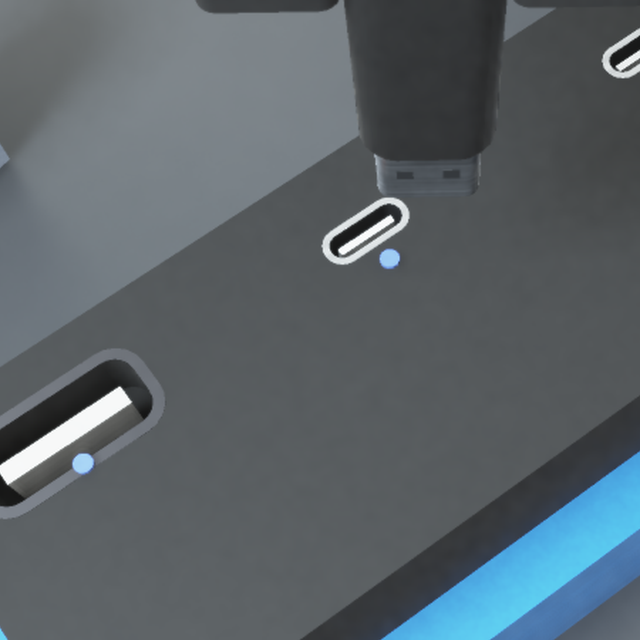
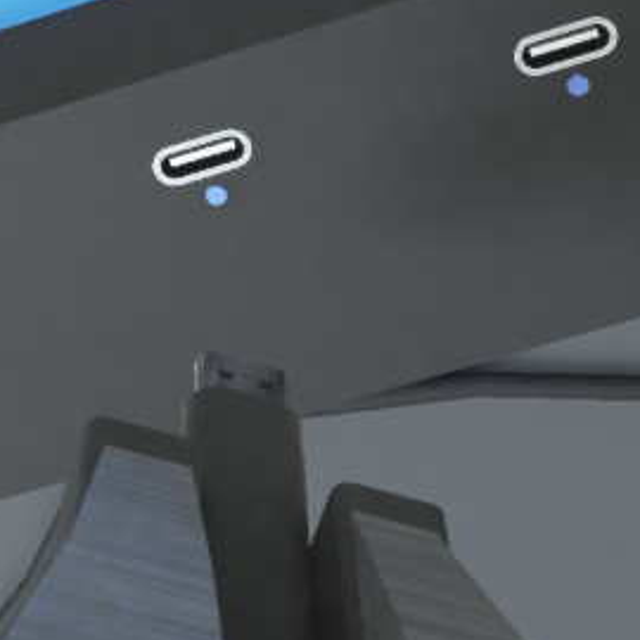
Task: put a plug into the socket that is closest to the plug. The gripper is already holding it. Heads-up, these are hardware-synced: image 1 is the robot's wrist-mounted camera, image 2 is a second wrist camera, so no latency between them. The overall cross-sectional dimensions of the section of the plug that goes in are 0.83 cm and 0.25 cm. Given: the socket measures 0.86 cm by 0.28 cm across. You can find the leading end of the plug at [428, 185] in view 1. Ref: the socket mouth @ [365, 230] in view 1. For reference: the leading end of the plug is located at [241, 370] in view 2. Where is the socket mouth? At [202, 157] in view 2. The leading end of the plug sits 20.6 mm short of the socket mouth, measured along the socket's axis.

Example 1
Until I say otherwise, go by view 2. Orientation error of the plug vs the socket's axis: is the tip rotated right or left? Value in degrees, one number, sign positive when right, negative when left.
0
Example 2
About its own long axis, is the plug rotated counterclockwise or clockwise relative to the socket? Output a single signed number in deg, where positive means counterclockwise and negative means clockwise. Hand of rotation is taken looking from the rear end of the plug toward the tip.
-36
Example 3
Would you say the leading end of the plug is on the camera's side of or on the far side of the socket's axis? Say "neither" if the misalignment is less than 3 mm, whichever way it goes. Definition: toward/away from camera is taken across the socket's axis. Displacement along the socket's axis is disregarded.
Far side
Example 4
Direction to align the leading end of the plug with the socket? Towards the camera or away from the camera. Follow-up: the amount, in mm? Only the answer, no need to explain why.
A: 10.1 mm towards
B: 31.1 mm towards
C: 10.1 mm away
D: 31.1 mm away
A
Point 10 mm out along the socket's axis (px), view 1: [358, 172]
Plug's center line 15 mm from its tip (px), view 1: [426, 55]
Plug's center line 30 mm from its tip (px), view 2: [243, 612]
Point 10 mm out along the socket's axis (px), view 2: [200, 208]
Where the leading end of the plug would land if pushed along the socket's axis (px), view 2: [240, 249]
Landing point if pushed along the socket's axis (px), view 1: [430, 305]
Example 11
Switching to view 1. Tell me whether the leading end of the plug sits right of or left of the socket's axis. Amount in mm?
Right, 6.0 mm
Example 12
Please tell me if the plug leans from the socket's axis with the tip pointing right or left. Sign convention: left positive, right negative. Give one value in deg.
0
